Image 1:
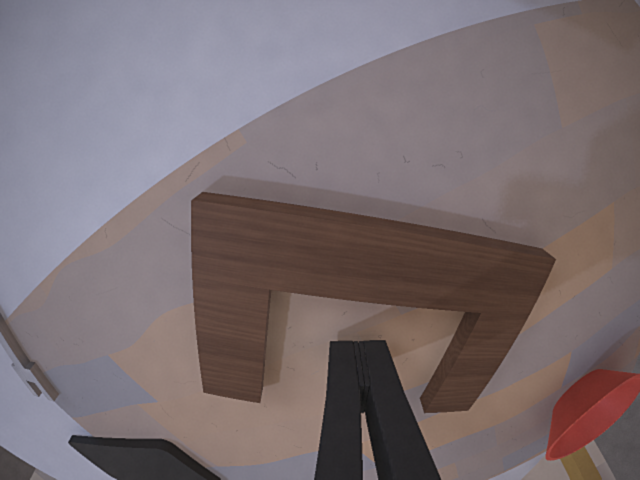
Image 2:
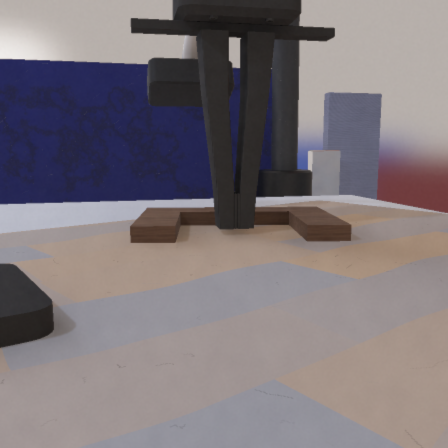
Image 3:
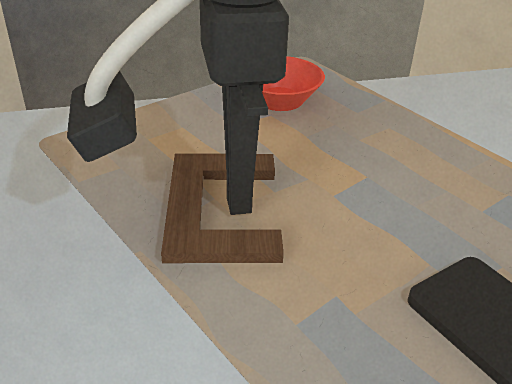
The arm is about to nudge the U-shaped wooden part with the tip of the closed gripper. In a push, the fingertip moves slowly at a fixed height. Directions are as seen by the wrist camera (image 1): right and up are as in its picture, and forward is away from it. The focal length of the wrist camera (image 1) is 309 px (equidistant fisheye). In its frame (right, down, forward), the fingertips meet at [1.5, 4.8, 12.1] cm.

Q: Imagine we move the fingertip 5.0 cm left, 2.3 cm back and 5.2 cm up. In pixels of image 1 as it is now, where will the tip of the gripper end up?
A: [212, 228]

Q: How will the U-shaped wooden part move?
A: It slides, and turns clockwise by about 15° (seen from above).
